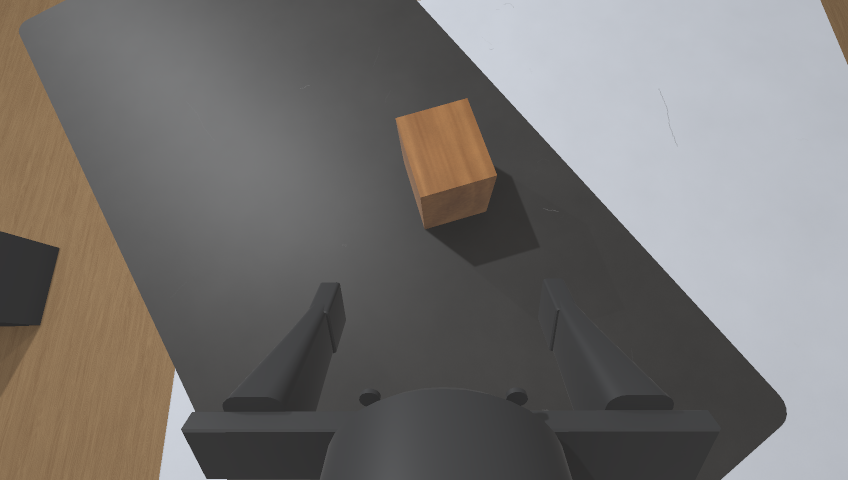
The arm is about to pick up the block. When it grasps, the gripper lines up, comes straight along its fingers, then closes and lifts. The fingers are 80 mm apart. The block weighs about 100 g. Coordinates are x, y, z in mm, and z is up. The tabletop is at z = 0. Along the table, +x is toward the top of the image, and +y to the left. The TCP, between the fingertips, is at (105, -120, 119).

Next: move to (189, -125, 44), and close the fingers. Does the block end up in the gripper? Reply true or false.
true

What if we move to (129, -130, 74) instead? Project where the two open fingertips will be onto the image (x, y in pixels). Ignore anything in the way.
(385, 268) and (534, 265)

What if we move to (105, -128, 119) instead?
(364, 301) and (561, 298)
